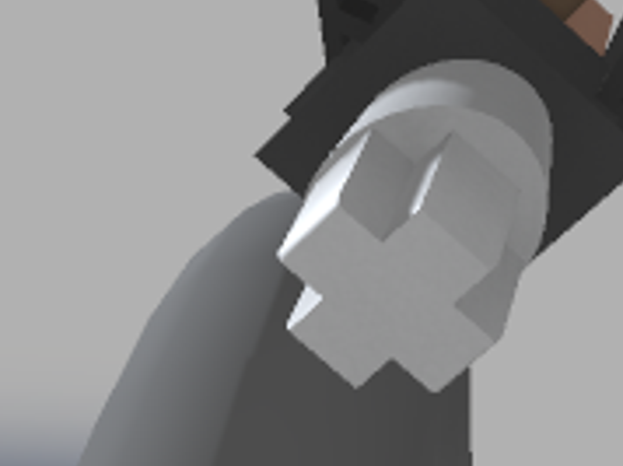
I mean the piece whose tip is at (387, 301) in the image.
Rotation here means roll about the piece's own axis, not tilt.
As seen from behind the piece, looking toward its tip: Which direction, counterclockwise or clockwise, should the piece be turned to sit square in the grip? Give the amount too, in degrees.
clockwise, 17 deg

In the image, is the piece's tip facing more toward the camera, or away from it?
toward
